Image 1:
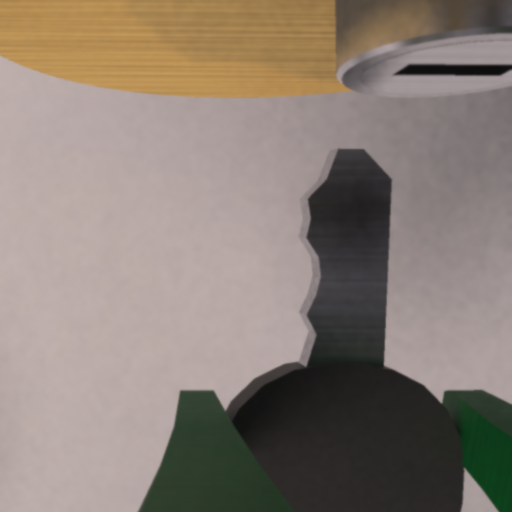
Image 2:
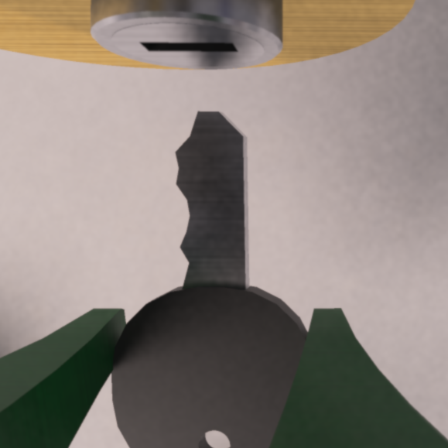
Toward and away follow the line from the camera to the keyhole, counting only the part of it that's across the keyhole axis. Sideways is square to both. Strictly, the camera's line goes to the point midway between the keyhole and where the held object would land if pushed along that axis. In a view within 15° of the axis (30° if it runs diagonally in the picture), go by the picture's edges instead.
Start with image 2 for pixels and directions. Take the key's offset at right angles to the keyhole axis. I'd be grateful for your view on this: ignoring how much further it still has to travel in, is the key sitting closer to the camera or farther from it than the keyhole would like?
farther

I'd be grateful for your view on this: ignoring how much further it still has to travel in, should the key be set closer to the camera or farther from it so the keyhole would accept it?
closer

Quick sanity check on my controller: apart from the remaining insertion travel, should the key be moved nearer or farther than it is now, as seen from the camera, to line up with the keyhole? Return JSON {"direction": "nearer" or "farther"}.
{"direction": "nearer"}

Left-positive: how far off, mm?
-2 mm

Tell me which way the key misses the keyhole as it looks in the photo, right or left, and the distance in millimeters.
Right, 2 millimeters

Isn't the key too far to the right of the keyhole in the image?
Yes

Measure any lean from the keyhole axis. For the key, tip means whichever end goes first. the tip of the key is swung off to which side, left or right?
left

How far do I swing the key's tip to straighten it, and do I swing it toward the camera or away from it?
7°, away from the camera
